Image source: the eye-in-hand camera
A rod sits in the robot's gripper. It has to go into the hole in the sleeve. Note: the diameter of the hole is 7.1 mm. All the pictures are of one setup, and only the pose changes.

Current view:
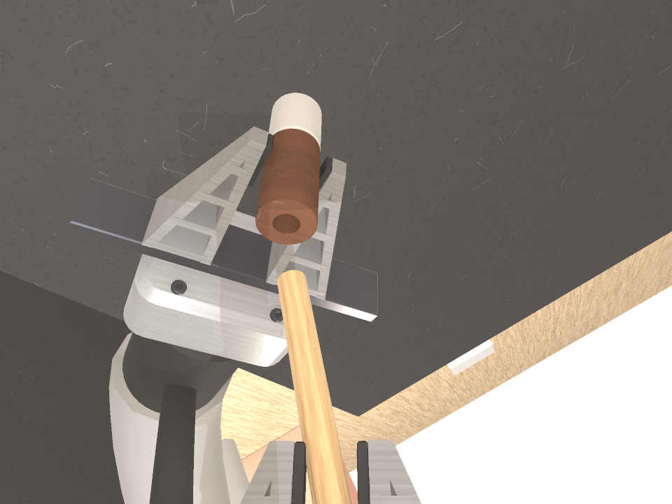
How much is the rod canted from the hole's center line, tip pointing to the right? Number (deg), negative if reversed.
-12
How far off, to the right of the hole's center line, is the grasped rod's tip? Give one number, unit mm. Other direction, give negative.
+2
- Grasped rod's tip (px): (291, 277)
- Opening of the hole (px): (286, 224)

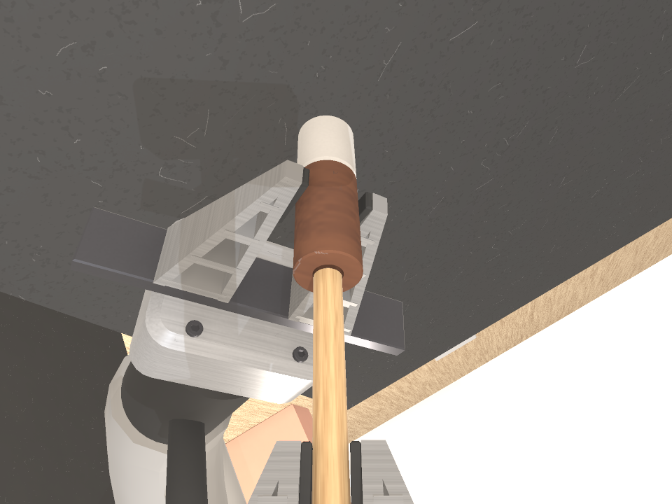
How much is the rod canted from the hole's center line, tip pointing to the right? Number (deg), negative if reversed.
0
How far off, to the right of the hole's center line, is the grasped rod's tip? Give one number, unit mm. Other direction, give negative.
0
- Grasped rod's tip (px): (327, 274)
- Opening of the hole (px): (328, 274)

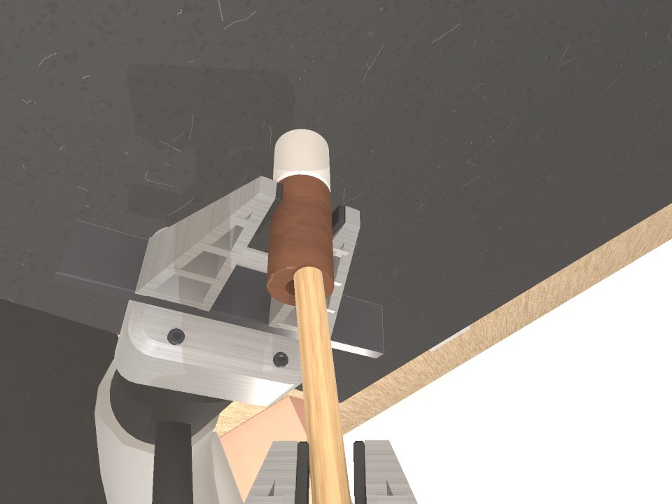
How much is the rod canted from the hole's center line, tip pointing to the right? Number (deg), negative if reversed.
-5
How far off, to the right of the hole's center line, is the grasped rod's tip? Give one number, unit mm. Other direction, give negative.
+2
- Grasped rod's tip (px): (307, 273)
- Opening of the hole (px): (300, 287)

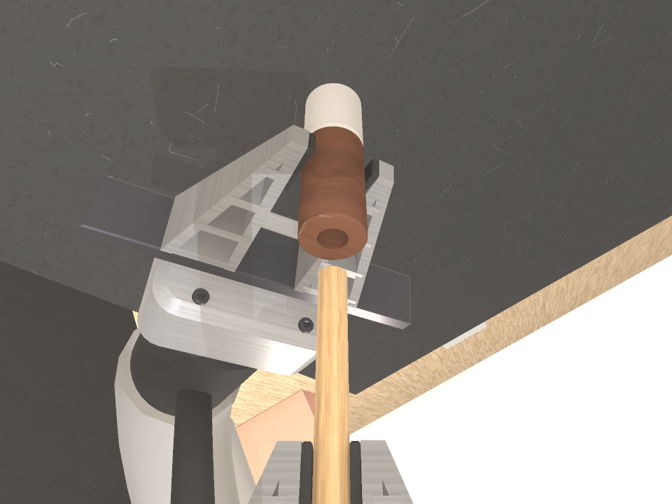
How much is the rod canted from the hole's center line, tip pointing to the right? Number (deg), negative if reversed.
0
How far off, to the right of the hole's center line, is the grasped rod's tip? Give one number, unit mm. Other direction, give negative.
0
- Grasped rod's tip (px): (332, 272)
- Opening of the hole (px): (332, 239)

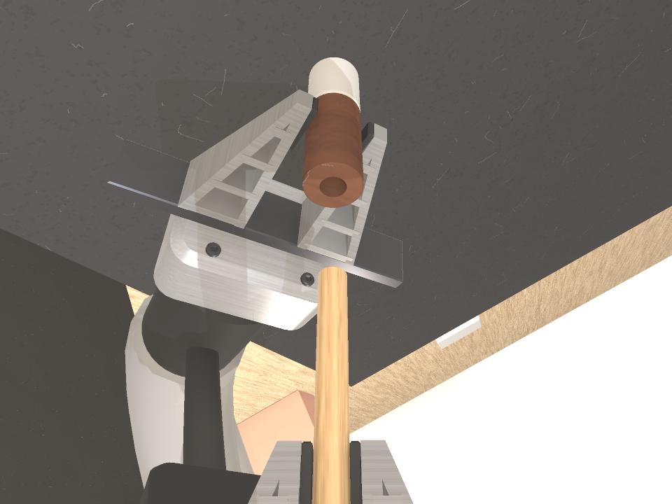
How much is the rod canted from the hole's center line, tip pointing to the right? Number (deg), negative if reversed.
0
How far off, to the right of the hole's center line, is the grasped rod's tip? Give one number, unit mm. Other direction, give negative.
0
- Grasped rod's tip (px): (332, 273)
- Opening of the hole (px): (333, 187)

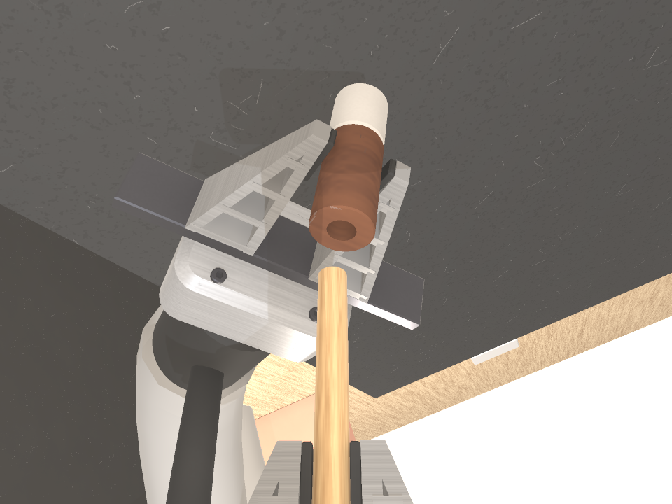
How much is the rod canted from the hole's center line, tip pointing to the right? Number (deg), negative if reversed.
-7
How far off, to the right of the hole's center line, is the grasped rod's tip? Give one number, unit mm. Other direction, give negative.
0
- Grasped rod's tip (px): (332, 273)
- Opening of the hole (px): (341, 230)

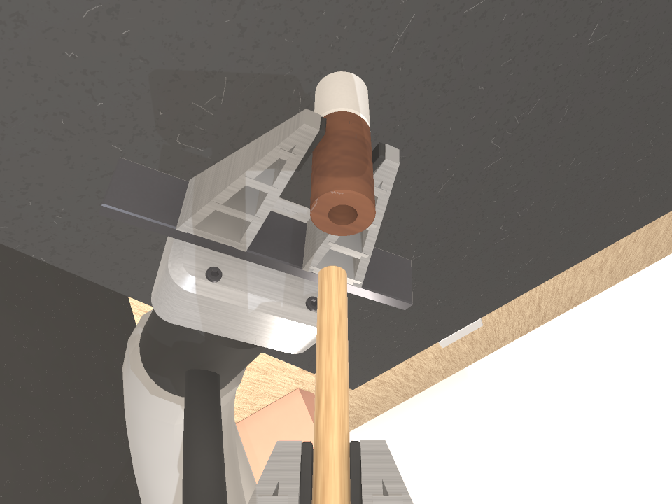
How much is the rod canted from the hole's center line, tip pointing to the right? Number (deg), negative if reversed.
0
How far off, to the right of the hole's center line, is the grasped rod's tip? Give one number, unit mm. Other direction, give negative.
-2
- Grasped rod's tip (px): (332, 272)
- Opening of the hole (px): (342, 215)

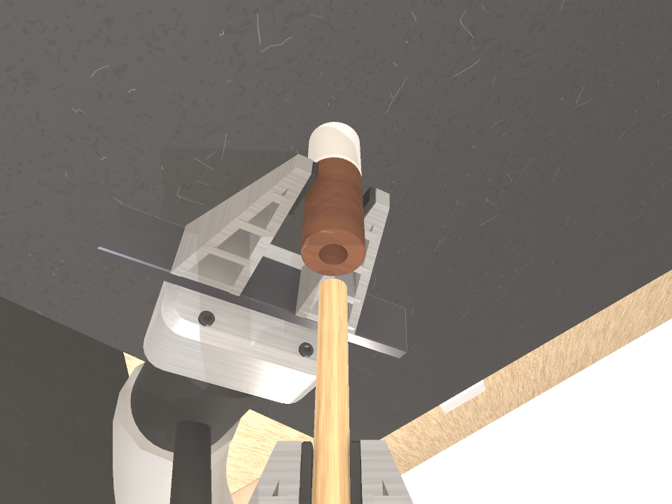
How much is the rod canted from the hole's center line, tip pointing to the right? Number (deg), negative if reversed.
0
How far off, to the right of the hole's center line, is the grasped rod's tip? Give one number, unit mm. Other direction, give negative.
0
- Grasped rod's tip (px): (333, 286)
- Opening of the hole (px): (333, 254)
